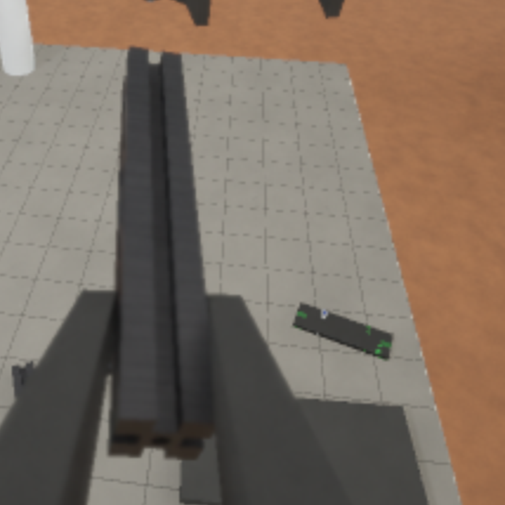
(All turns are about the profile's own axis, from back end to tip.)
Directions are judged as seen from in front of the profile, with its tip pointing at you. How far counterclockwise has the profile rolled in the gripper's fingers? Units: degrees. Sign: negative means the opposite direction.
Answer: 9.7
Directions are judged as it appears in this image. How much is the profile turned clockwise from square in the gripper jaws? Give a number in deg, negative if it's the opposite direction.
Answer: 9.7
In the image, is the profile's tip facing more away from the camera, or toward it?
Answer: away
